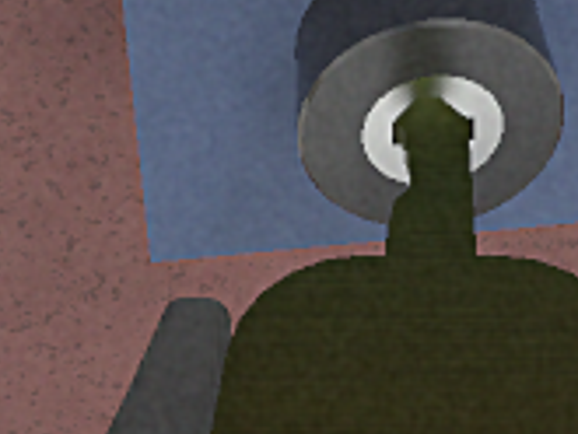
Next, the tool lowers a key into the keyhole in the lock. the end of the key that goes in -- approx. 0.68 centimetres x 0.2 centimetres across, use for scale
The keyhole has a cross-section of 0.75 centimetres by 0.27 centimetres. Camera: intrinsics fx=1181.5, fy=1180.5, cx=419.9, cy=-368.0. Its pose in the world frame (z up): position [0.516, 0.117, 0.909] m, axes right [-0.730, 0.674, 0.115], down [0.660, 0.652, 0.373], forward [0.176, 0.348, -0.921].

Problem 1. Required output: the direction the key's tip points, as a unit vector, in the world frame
[0.00, 0.17, -0.99]
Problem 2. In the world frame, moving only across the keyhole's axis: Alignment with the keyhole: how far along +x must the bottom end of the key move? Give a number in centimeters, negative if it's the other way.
0.2
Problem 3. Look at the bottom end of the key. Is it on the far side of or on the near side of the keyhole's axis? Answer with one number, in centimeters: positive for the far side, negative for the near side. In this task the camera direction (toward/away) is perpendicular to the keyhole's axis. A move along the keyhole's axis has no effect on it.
-0.3
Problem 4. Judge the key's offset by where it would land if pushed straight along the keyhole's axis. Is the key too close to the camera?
Yes.
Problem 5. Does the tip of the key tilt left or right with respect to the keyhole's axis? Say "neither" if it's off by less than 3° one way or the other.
Right
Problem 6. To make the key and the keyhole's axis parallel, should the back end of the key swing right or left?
Right
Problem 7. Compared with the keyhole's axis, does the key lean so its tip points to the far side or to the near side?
Far side
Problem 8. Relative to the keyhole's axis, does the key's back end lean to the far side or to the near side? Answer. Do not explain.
Near side
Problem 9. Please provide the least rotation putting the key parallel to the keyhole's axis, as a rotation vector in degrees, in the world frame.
[-10, 0, 0]
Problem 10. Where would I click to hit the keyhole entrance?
(433, 130)
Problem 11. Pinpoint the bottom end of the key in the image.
(428, 106)
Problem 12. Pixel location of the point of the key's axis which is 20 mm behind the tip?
(430, 282)
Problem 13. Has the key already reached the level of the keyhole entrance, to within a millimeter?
Yes
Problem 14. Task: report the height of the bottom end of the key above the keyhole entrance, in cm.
0.0
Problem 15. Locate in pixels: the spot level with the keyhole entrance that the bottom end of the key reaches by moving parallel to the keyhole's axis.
(428, 103)
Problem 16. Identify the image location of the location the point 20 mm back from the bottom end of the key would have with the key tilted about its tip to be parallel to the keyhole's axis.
(461, 307)
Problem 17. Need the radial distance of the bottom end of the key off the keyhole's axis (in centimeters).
0.3
